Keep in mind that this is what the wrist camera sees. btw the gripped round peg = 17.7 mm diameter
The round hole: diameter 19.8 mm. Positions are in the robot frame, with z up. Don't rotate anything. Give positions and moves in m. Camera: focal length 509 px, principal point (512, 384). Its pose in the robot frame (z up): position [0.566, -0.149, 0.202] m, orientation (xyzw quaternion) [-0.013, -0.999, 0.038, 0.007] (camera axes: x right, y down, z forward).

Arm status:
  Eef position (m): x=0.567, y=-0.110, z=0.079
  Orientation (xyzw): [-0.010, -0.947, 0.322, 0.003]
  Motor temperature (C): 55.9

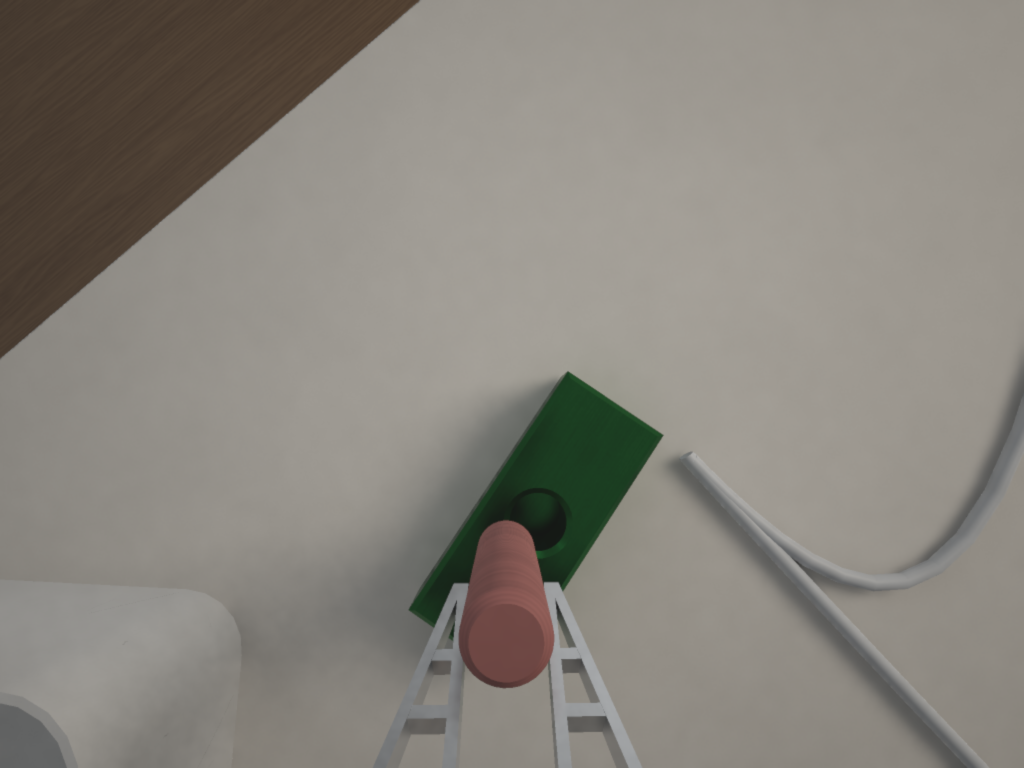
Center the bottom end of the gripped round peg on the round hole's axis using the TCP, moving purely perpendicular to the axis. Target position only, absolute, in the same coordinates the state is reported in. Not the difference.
x=0.556, y=-0.115, z=0.079
